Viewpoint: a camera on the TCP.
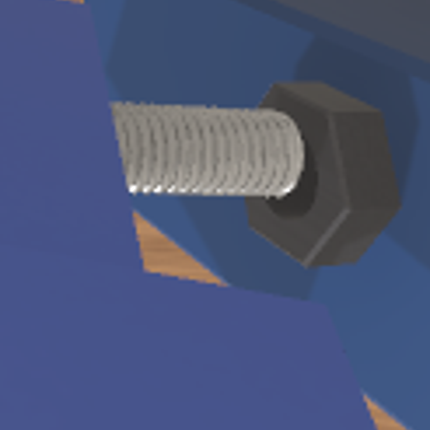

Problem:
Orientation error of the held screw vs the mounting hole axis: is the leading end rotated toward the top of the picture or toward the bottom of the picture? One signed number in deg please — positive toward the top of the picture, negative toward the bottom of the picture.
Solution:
-3
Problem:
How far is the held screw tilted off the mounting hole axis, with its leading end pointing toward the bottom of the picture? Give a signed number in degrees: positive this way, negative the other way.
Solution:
3
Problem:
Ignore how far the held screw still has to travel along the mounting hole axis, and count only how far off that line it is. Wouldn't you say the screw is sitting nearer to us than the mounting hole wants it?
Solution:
Yes
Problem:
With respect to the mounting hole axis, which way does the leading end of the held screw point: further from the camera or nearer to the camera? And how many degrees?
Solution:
1 degree nearer
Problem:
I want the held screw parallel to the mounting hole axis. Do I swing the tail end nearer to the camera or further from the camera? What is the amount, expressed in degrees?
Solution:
1 degree nearer
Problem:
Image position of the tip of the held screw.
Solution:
(278, 153)
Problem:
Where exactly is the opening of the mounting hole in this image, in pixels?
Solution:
(286, 172)
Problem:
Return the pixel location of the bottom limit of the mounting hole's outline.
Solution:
(290, 221)
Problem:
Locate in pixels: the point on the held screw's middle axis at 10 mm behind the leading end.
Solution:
(188, 150)
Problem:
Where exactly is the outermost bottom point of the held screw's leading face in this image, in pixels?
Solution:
(280, 195)
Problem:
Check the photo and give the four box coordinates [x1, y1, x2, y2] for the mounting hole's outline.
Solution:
[257, 125, 317, 221]
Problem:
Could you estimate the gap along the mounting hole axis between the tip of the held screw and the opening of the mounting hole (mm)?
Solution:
1.8
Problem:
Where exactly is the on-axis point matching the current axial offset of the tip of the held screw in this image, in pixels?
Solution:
(271, 173)
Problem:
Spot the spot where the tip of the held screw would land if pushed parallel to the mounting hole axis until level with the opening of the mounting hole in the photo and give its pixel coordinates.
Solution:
(293, 153)
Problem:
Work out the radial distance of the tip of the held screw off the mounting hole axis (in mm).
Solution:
2.2
